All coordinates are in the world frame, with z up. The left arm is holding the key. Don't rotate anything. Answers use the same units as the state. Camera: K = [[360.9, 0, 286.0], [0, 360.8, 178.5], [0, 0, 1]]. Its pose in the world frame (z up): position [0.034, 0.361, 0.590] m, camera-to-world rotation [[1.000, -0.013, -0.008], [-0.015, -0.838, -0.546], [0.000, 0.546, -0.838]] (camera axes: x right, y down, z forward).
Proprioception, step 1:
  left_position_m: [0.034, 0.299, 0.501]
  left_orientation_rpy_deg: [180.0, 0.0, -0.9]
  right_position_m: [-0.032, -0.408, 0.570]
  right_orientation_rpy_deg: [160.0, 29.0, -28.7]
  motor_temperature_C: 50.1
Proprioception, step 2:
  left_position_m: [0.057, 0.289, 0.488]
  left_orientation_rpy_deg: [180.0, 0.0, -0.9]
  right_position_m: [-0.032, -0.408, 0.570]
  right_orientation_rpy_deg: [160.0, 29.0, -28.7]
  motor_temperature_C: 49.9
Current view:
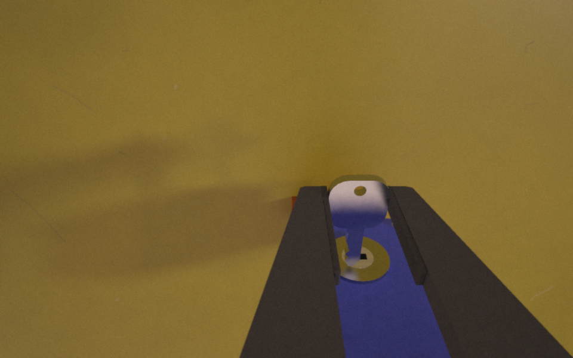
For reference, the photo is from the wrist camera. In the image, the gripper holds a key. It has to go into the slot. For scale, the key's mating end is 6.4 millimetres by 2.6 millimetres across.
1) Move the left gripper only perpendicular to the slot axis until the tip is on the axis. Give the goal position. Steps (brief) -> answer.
Now at [0.057, 0.289, 0.488]
Move by [0.004, 0.000, -0.006]
x: 0.057 + 0.004 = 0.061
y: 0.289 + 0.000 = 0.289
z: 0.488 - 0.006 = 0.482
So: [0.061, 0.289, 0.482]
